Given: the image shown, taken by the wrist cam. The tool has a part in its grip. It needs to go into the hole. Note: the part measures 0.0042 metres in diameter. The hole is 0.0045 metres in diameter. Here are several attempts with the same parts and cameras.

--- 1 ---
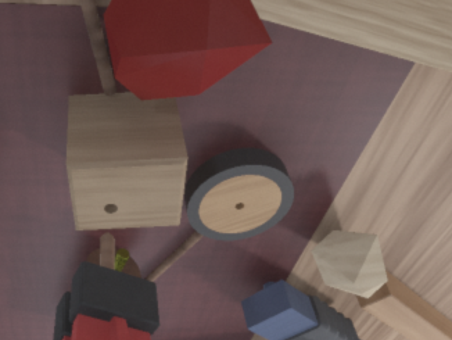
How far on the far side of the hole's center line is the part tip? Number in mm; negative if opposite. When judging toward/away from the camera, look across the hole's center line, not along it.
+2.0
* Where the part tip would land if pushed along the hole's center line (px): (106, 213)
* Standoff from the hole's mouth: 8.9 mm

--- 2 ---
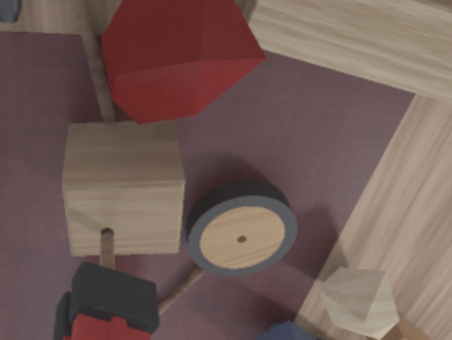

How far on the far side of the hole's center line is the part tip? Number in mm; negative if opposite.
0.0
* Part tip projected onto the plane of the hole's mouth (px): (107, 233)
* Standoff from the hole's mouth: 0.2 mm

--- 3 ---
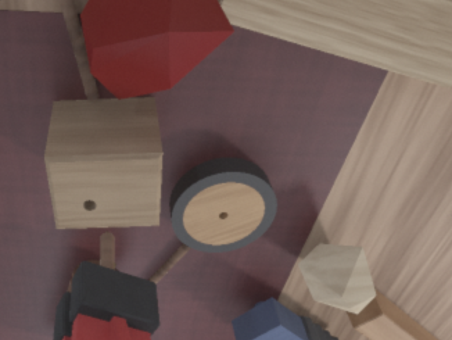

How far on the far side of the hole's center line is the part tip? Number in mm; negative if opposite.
+1.5
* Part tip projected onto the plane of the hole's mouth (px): (107, 209)
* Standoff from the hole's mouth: 11.2 mm

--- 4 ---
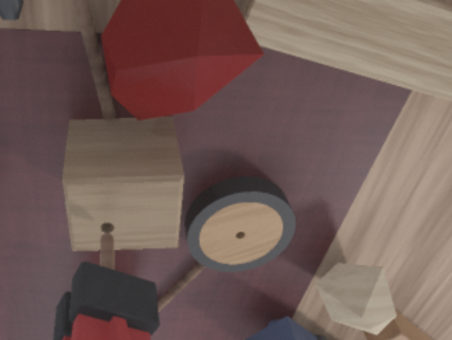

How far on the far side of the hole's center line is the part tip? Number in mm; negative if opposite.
-0.1
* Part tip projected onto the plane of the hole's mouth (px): (107, 227)
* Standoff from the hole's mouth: 2.8 mm

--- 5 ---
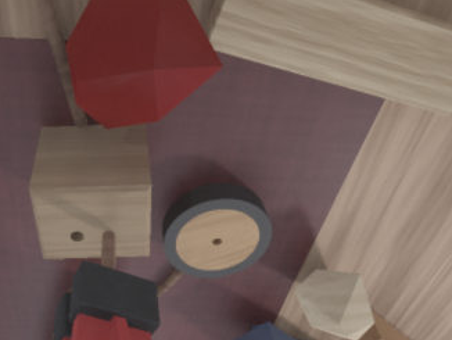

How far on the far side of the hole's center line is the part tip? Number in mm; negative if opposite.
-3.5
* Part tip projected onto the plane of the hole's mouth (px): (109, 229)
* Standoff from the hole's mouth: 0.2 mm

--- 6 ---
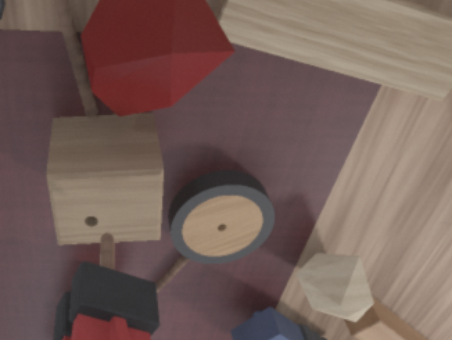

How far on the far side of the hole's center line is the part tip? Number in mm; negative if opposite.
-1.7
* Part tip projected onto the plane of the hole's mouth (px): (106, 217)
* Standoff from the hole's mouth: 8.0 mm

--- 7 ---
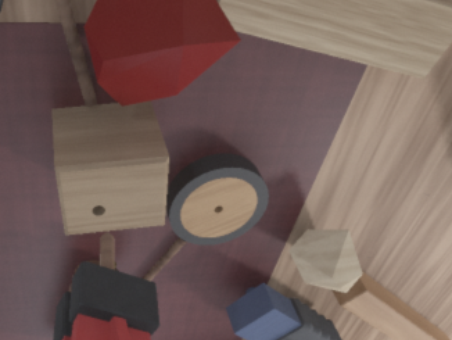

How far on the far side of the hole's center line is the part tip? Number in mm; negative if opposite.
-1.5
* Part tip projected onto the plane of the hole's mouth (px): (103, 206)
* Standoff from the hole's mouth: 13.0 mm

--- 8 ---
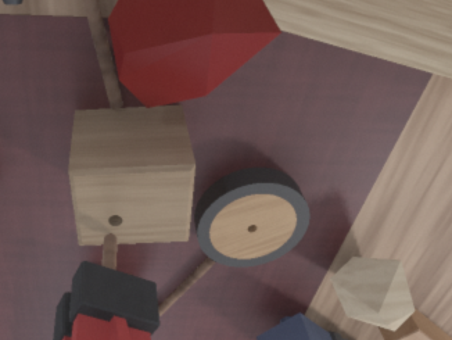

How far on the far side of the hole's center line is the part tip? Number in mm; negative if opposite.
+5.2
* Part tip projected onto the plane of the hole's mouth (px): (110, 233)
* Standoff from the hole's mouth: 0.2 mm
